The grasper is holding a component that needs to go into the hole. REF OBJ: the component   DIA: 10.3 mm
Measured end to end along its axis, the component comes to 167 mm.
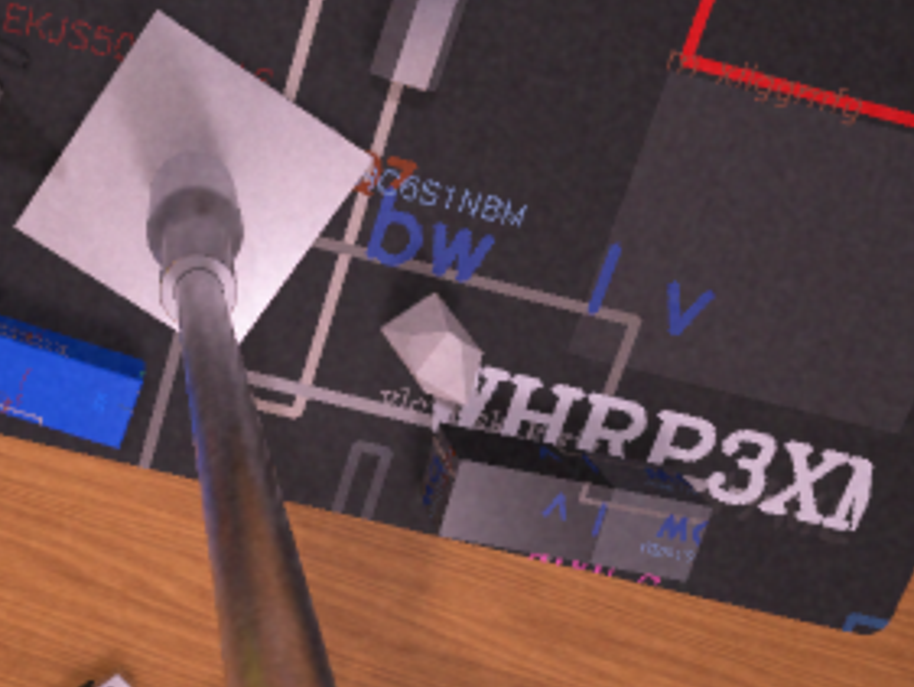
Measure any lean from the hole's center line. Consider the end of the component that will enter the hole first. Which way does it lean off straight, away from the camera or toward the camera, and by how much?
Away from the camera, 2°
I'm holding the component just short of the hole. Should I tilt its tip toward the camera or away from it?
Toward the camera.
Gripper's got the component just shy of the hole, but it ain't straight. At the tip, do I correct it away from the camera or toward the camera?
Toward
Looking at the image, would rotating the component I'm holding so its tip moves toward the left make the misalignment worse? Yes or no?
Yes
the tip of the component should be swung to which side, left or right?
right
